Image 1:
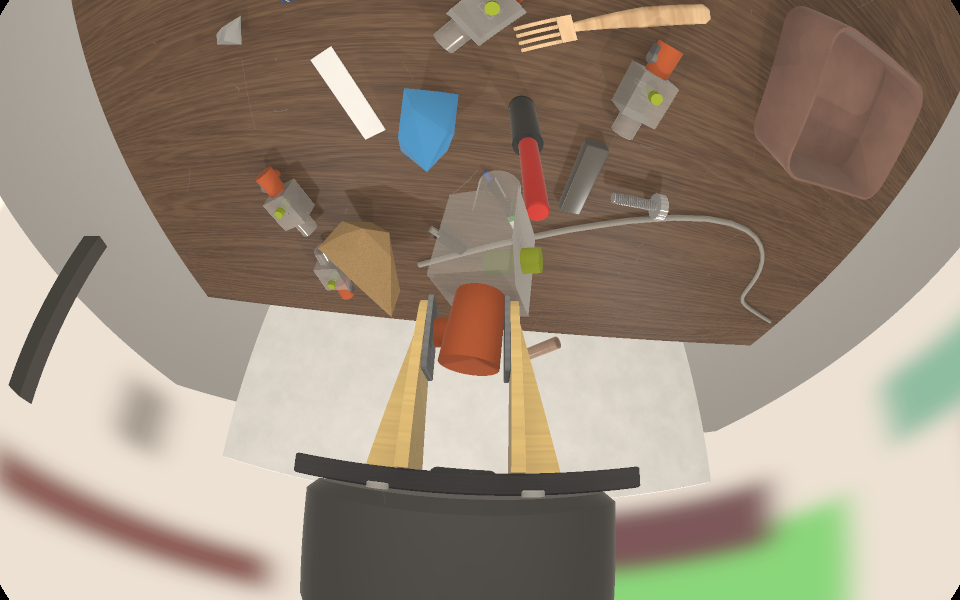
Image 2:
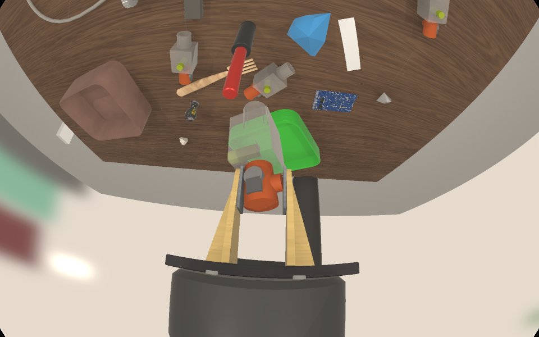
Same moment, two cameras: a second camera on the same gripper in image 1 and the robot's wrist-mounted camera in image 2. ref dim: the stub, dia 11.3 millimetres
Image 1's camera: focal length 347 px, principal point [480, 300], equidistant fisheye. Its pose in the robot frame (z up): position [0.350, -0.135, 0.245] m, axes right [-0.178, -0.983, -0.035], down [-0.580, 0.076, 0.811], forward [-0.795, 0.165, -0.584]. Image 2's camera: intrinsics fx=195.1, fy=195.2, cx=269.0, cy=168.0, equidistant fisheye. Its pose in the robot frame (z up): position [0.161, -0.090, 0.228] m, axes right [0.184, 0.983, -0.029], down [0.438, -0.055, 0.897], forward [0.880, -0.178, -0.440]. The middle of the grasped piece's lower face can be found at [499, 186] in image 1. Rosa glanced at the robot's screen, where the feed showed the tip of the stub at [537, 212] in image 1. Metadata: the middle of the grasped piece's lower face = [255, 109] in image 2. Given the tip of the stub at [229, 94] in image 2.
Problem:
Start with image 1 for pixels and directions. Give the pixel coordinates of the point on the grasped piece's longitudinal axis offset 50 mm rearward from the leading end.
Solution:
[482, 288]
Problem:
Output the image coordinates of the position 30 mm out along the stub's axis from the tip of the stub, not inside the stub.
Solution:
[543, 261]
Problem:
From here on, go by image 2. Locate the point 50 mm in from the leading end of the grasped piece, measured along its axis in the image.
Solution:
[258, 163]
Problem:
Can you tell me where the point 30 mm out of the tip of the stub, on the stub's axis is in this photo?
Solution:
[222, 126]
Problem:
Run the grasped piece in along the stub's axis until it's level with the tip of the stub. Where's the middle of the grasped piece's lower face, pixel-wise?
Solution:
[255, 108]
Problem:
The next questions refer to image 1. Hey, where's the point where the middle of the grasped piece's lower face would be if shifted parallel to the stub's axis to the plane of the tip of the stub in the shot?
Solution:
[499, 183]
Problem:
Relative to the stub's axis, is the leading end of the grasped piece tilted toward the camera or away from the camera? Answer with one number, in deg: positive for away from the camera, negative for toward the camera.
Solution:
-6
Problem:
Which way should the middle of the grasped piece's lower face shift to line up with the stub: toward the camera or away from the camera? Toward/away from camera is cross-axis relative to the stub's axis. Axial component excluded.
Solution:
away
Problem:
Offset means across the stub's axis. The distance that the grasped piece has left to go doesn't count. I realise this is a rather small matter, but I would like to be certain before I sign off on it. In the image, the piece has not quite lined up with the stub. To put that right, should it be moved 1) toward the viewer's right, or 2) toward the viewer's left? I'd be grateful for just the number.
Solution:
1
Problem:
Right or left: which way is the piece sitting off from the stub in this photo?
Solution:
left
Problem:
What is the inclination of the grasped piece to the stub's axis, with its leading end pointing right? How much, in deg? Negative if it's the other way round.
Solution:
8
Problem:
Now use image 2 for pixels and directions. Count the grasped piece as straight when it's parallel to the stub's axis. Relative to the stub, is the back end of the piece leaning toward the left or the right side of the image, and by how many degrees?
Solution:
Toward the right side, 5 degrees
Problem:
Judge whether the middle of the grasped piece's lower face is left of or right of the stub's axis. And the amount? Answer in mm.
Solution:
right, 20.5 mm
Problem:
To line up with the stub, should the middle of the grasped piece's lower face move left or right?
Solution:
left
